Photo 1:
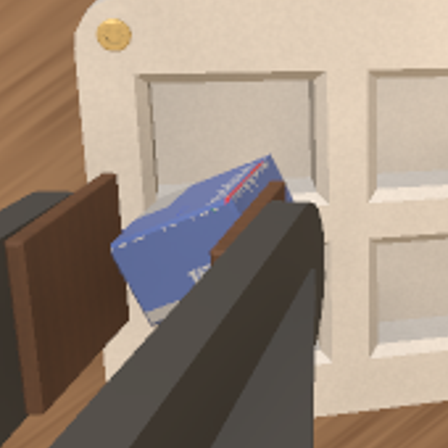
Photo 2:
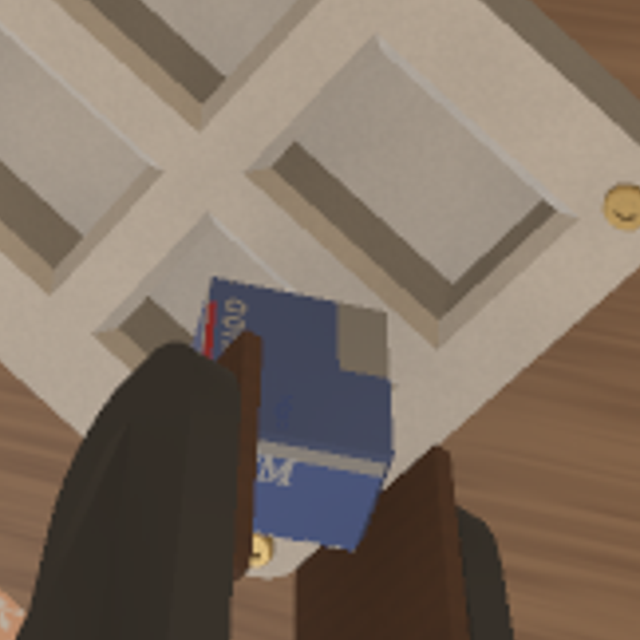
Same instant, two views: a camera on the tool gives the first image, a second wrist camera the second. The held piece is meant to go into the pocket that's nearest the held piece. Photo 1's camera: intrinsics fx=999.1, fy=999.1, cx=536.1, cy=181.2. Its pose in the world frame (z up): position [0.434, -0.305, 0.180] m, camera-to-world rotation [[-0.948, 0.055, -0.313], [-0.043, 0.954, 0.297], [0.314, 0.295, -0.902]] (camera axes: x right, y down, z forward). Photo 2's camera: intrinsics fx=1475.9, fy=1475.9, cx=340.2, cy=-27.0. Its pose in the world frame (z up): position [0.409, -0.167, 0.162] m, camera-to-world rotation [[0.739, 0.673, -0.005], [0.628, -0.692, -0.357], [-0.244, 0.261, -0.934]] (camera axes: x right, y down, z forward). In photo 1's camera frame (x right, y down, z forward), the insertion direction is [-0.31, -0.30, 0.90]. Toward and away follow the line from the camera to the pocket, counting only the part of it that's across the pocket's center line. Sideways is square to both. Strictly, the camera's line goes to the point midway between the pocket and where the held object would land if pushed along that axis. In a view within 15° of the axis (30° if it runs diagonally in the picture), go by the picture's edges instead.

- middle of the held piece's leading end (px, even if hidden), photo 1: (235, 211)
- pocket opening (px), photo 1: (236, 143)
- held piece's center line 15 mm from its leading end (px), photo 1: (203, 247)
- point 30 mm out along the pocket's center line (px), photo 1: (246, 203)
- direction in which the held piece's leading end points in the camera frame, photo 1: [0.01, -0.30, 0.95]
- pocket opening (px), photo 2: (241, 359)
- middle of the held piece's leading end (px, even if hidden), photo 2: (284, 336)
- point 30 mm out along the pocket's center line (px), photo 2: (142, 522)
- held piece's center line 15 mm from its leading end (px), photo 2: (281, 441)
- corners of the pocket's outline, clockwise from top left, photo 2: (210, 231), (376, 383), (271, 481), (111, 335)
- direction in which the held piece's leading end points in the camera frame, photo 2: [-0.01, -0.46, 0.89]
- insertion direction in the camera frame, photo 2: [0.24, -0.26, 0.93]
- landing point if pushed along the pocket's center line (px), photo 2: (298, 312)
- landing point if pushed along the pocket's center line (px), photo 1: (234, 200)

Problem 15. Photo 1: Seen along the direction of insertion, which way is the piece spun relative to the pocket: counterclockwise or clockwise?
It's spun counterclockwise.

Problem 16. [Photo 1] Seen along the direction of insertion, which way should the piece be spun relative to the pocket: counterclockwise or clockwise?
It should be spun clockwise.

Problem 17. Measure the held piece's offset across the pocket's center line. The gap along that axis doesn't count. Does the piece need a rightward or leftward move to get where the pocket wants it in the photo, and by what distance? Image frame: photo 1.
Rightward, 1.6 mm

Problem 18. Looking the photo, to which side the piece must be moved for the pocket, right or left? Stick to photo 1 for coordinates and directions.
Right

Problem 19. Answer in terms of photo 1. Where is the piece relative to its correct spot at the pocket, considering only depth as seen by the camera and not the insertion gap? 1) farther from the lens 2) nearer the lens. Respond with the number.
1

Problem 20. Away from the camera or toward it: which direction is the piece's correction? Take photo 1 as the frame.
Toward the camera.

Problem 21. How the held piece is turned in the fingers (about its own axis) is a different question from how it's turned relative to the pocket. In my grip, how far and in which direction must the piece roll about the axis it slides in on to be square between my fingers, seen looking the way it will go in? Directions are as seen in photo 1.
24° clockwise

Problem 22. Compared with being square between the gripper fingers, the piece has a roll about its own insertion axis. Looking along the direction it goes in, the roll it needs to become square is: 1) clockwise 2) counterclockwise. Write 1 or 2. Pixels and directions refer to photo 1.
1
